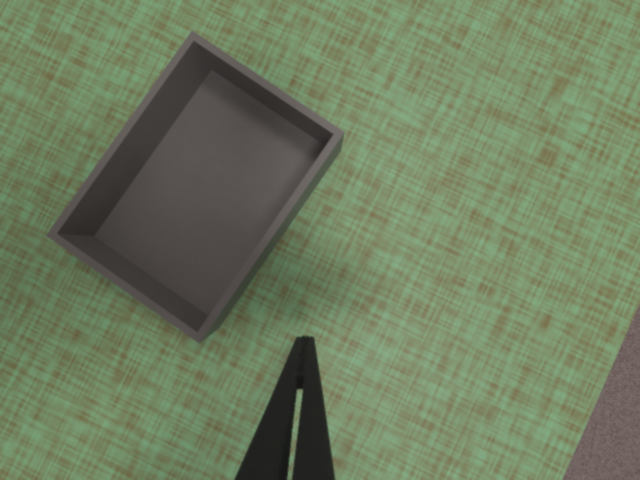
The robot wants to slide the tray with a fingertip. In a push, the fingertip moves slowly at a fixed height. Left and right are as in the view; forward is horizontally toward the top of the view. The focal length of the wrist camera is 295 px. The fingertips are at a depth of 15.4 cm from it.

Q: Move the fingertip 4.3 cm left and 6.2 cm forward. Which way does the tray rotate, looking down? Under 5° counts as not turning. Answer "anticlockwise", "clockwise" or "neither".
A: neither

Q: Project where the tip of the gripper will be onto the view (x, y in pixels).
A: (224, 222)

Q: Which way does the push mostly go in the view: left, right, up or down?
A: up

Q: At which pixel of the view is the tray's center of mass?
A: (209, 191)

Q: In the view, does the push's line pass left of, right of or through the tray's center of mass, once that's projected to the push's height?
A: Through it

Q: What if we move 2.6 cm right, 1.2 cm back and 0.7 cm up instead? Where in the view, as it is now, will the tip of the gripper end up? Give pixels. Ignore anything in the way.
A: (357, 370)

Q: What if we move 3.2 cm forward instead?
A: (305, 278)
